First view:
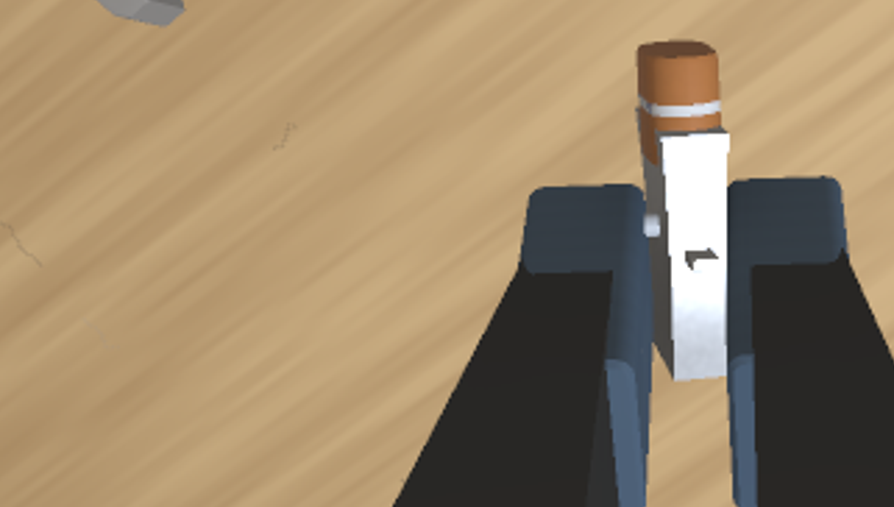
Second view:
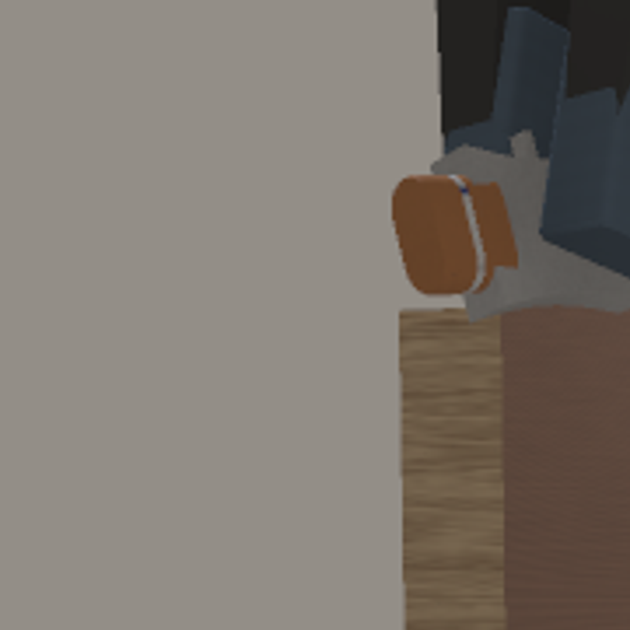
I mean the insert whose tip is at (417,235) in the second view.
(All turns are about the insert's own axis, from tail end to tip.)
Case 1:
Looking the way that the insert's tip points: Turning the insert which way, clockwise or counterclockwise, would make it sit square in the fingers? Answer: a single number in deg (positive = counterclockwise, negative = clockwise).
11
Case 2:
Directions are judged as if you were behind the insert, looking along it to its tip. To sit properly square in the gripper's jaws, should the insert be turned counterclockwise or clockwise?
counterclockwise
